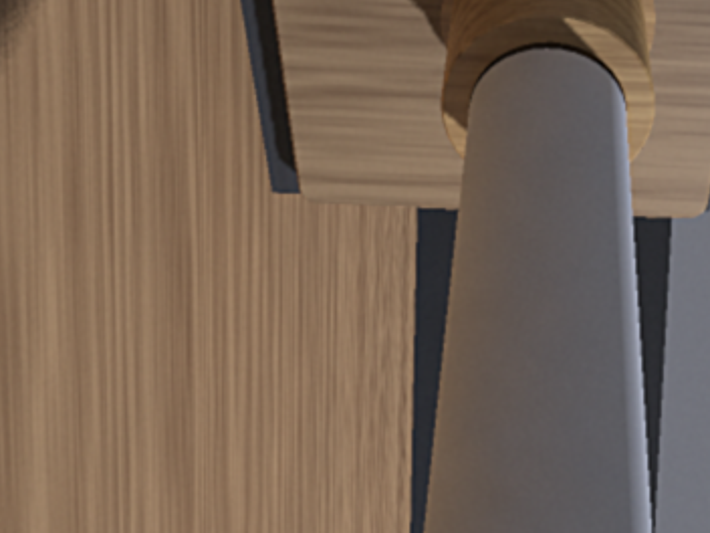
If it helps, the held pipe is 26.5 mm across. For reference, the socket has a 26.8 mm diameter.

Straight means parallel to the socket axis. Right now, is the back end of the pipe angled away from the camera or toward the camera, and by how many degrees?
Away from the camera, 2 degrees
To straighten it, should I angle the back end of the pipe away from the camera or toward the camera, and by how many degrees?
Toward the camera, 2 degrees
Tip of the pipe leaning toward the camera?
Yes
